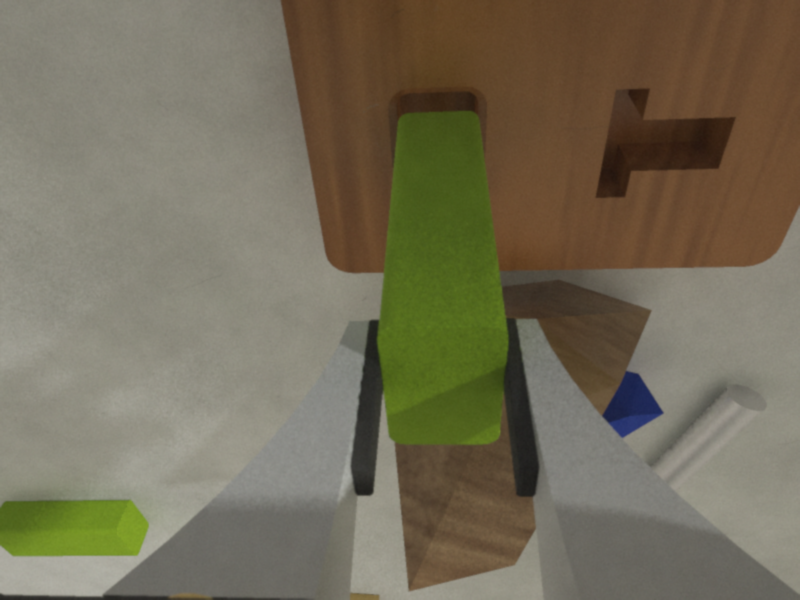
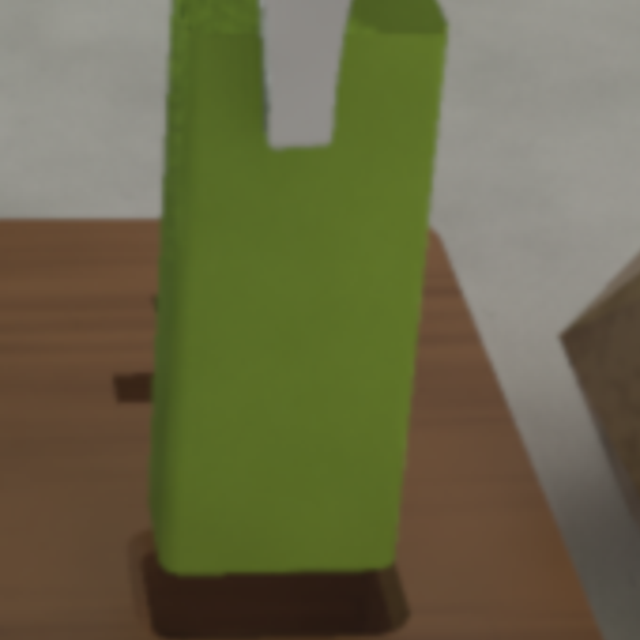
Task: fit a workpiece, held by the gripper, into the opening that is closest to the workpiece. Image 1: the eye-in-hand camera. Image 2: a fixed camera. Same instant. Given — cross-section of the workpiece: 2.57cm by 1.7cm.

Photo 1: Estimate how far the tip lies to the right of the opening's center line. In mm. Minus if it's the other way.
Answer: 0
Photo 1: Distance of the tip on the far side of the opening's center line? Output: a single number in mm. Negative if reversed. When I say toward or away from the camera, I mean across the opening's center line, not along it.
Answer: 0
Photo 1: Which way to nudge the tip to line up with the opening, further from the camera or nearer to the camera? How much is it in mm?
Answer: 0 mm
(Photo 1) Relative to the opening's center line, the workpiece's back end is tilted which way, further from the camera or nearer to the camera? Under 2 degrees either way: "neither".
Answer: neither
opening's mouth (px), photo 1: (438, 152)
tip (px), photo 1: (439, 167)
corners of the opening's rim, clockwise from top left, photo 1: (395, 97), (479, 94), (475, 201), (402, 202)
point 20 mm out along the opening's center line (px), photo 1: (438, 200)
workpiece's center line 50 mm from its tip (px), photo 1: (441, 327)
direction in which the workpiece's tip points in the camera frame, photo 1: [0.04, -0.67, 0.74]
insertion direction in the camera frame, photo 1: [0.04, -0.67, 0.74]
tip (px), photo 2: (269, 527)
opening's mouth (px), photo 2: (265, 580)
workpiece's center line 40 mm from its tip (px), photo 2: (293, 205)
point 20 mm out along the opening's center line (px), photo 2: (277, 428)
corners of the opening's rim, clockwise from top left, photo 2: (138, 536), (370, 531), (398, 625), (154, 631)
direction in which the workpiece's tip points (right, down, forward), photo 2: [-0.03, 0.87, 0.49]
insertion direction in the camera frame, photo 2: [-0.04, 0.87, 0.50]
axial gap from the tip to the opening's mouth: 7 mm
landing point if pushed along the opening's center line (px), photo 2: (265, 579)
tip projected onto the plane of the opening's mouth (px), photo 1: (439, 152)
